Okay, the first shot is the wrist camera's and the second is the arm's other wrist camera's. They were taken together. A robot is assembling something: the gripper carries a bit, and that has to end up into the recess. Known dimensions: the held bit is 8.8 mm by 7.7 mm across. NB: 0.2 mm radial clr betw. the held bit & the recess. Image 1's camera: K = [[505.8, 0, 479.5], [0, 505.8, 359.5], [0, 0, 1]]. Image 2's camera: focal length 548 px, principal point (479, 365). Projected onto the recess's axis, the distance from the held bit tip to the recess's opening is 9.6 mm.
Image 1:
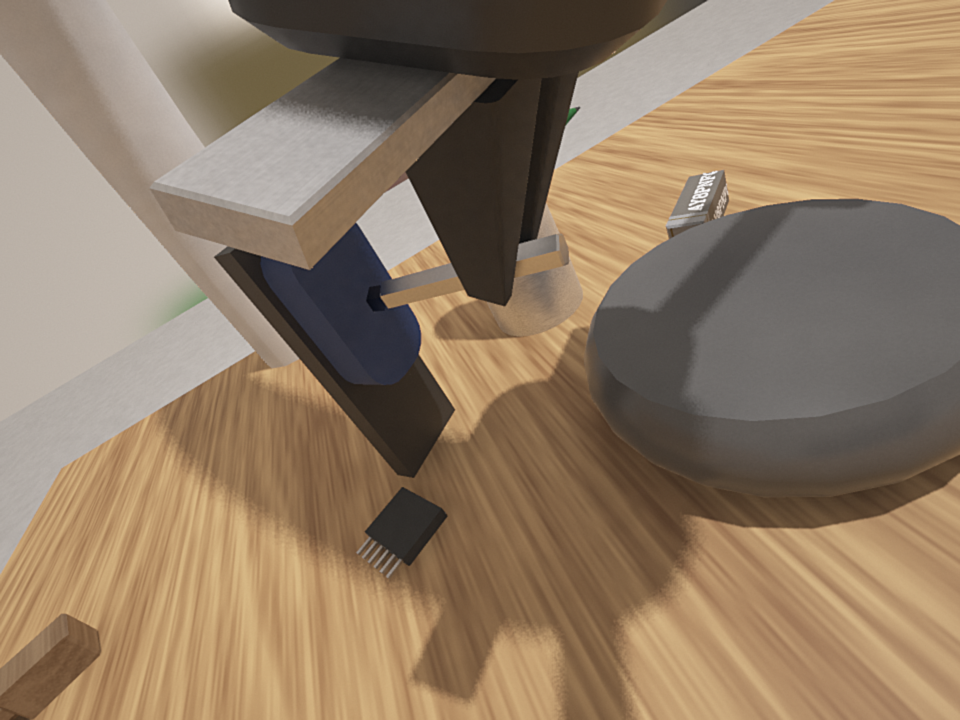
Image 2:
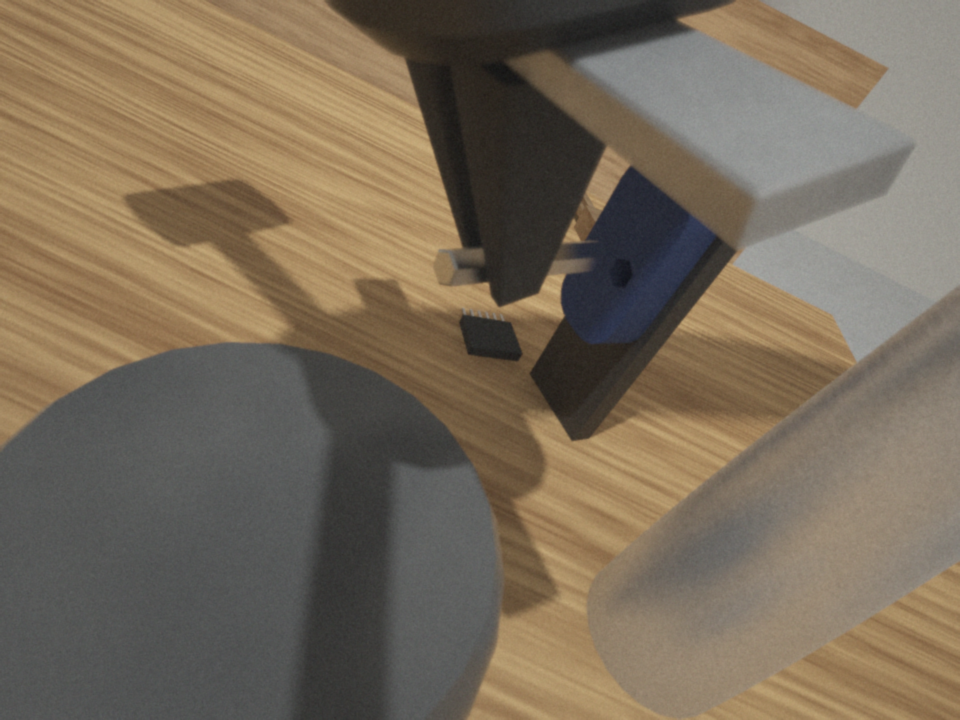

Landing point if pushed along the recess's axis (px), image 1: (365, 297)
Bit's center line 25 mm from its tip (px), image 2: (534, 260)
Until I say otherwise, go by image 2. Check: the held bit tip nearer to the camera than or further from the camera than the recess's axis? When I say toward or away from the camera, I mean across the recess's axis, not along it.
Further
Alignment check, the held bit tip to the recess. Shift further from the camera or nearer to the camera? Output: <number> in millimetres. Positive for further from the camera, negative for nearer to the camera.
-1
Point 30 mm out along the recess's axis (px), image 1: (452, 289)
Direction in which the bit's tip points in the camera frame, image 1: [-0.87, 0.14, 0.47]
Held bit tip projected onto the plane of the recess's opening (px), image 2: (620, 257)
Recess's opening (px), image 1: (377, 298)
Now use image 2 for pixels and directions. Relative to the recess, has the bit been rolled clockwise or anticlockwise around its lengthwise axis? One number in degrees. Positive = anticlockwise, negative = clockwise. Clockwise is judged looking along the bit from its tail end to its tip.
2
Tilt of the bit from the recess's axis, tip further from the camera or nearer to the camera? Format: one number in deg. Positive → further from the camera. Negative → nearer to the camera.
9
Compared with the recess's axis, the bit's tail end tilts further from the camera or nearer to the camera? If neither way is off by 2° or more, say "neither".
Nearer
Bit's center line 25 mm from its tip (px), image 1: (462, 275)
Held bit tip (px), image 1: (387, 294)
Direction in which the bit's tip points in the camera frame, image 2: [0.75, -0.18, 0.64]
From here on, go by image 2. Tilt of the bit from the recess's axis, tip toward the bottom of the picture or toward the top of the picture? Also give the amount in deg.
6° up
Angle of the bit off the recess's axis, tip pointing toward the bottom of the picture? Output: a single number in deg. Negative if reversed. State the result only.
-6
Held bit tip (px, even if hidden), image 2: (596, 255)
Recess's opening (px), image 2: (621, 273)
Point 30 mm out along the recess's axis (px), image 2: (538, 267)
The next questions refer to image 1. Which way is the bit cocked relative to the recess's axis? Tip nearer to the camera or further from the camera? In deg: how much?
9° nearer
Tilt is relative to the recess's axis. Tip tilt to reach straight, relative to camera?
9° away from the camera.
